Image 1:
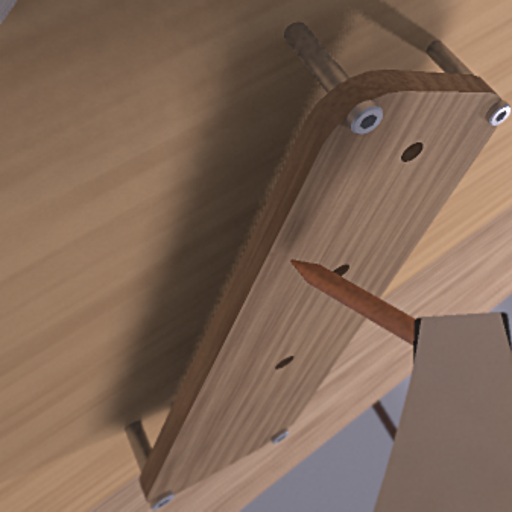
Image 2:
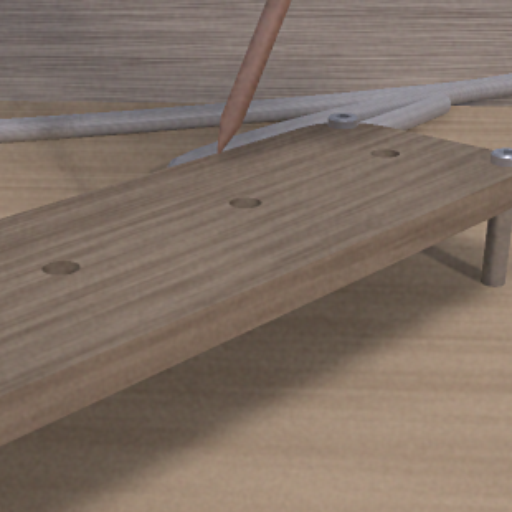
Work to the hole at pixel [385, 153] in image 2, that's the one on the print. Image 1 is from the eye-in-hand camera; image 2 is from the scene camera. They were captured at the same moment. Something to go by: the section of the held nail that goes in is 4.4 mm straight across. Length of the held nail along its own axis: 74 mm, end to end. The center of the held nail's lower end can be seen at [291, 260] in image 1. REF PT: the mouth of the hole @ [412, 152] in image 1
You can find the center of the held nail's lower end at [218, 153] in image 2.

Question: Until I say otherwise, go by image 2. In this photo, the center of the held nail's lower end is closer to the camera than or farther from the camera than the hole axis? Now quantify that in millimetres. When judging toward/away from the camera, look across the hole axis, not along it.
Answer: 8.0 mm closer

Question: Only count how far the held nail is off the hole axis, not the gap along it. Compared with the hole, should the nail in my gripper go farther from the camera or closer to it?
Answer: It should go farther from the camera.

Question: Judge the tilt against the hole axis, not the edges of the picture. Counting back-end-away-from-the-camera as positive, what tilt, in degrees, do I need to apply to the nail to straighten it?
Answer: -10 degrees

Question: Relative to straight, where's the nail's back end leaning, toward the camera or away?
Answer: It's leaning away from the camera.

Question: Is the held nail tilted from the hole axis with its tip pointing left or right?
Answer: Left
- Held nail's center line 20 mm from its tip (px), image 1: [364, 303]
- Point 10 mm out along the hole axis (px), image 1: [439, 184]
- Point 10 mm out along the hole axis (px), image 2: [388, 103]
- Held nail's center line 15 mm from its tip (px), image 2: [247, 79]
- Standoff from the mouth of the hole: 1.9 mm
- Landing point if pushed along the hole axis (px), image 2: [218, 162]
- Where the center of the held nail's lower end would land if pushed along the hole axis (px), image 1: [287, 254]
